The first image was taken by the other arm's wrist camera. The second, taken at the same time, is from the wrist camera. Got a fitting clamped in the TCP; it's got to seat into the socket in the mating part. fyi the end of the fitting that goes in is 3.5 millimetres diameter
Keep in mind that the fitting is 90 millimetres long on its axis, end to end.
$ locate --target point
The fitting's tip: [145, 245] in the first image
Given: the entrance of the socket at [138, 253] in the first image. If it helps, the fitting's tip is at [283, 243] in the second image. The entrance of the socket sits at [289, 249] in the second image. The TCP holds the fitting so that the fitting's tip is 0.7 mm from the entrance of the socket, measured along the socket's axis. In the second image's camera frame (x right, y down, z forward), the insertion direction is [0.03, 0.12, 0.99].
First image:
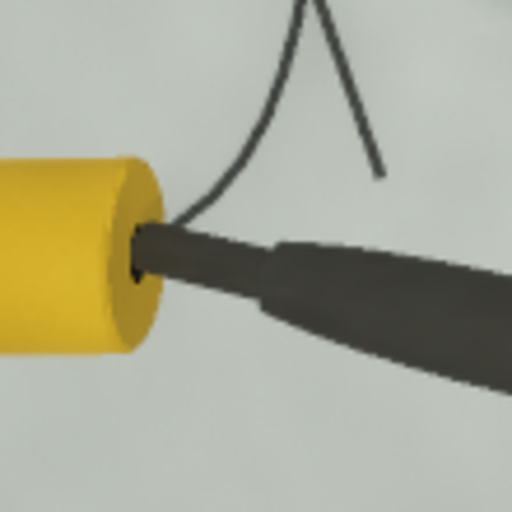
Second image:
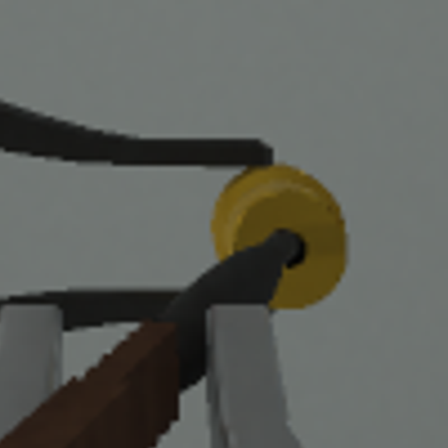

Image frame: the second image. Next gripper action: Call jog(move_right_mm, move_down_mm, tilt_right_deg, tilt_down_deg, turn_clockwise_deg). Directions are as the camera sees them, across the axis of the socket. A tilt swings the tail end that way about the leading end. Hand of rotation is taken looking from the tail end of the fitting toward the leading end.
jog(0.7, 0.8, 18, -7, 0)

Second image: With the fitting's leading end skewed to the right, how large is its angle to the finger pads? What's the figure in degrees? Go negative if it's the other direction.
20
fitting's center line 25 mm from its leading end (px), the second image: [222, 305]
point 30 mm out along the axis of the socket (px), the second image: [318, 292]
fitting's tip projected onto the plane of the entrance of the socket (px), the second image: [283, 242]
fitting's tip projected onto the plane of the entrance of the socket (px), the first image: [135, 245]

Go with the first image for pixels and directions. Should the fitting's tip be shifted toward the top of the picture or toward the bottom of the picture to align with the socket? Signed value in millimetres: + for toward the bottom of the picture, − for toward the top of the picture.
1

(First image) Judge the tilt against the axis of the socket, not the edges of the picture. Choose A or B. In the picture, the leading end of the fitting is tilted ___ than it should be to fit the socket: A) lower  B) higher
B

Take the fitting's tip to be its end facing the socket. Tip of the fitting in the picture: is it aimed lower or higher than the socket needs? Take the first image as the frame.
higher
